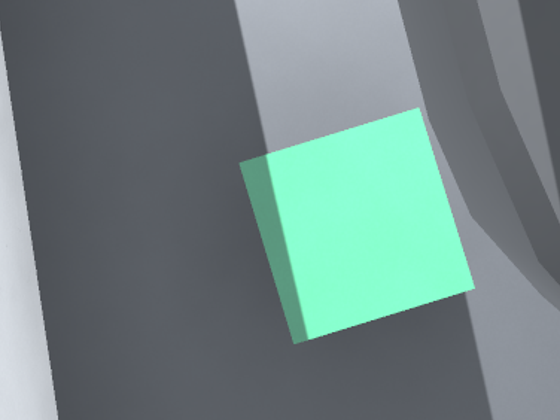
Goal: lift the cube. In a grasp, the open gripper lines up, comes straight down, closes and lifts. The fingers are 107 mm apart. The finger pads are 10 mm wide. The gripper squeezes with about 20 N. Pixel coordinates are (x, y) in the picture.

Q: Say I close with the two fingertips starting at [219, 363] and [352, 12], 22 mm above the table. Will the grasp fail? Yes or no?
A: Yes
